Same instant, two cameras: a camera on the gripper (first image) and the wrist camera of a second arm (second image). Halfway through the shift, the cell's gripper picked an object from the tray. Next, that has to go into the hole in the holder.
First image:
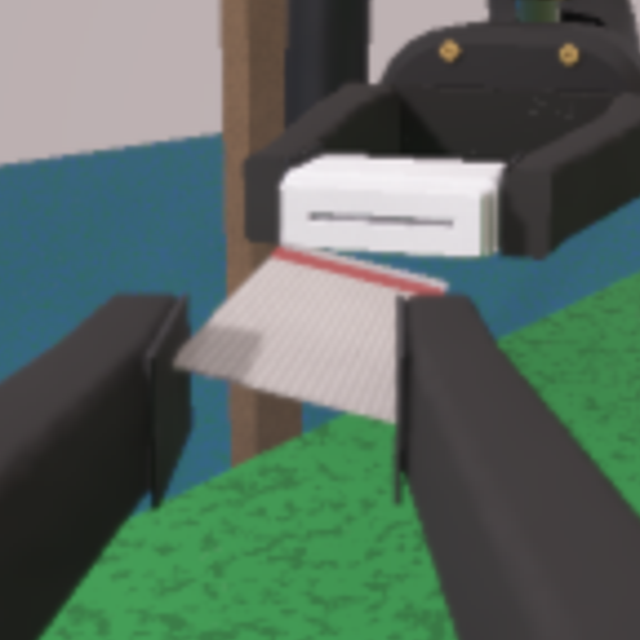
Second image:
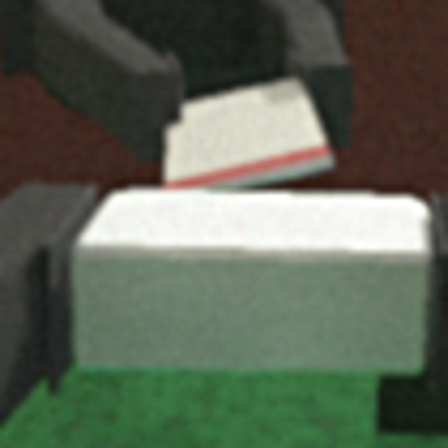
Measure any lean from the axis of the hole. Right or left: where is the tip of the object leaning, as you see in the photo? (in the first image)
left

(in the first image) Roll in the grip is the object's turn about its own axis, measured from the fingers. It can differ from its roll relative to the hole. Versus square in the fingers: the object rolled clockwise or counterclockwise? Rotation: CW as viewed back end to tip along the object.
clockwise

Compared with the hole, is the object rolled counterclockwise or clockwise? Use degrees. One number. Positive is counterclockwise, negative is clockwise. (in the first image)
-14

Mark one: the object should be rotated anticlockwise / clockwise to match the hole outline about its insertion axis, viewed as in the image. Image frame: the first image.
anticlockwise

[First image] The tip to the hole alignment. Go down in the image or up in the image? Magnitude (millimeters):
up, 1 mm

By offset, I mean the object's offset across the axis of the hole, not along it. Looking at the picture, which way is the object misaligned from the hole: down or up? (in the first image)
Down

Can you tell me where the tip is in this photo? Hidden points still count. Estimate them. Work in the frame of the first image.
x=366, y=264

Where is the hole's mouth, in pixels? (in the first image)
x=380, y=221

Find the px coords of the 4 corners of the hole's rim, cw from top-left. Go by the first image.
x=308, y=213, x=453, y=221, x=453, y=229, x=308, y=221

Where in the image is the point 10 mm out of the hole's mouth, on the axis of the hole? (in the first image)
x=363, y=233

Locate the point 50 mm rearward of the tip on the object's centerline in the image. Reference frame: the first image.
x=300, y=369

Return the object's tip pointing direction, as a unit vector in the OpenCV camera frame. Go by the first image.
[0.00, -0.18, 0.98]

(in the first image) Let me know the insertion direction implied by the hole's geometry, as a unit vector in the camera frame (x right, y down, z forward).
[0.16, -0.18, 0.97]

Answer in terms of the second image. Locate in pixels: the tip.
x=250, y=184

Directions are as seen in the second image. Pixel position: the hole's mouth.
x=271, y=237

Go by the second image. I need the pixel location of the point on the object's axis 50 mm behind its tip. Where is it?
x=237, y=104

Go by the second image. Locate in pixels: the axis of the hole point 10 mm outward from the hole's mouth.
x=277, y=211

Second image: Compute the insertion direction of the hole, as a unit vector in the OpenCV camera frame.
[0.09, 0.24, -0.97]

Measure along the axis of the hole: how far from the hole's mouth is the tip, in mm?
26 mm

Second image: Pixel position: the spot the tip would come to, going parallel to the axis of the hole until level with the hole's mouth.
x=228, y=244

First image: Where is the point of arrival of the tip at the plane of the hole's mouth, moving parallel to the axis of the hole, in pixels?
x=410, y=228

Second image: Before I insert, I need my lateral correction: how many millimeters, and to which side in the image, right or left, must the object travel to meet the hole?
5 mm, right

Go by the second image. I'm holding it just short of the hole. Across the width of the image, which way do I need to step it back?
To the right.
